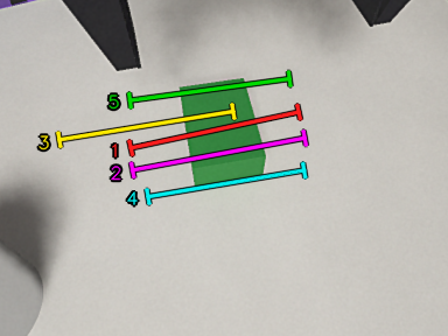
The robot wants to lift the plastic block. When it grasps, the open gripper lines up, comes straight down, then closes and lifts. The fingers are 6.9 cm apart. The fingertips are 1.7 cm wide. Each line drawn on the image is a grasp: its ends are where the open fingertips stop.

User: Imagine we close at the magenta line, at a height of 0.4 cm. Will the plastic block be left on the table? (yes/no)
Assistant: no
